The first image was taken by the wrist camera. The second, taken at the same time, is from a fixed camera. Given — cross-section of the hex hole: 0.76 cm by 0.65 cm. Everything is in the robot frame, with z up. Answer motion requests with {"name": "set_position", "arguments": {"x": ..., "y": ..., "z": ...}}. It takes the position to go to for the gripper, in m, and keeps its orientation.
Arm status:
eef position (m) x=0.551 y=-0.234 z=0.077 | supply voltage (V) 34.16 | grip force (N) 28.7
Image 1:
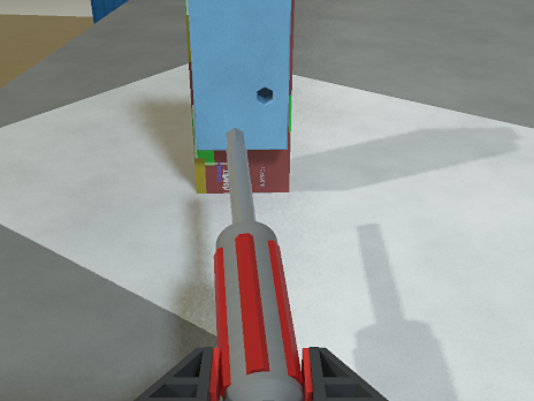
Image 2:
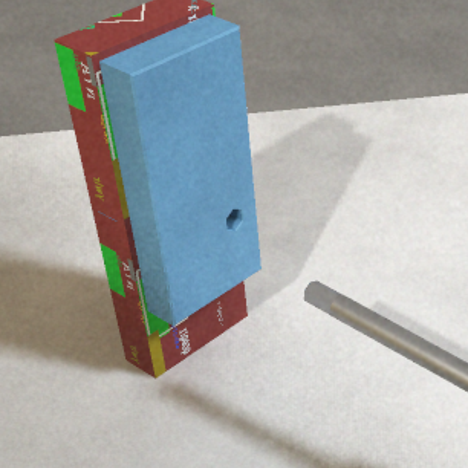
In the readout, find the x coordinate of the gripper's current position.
0.551
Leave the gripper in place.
{"name": "set_position", "arguments": {"x": 0.551, "y": -0.234, "z": 0.077}}
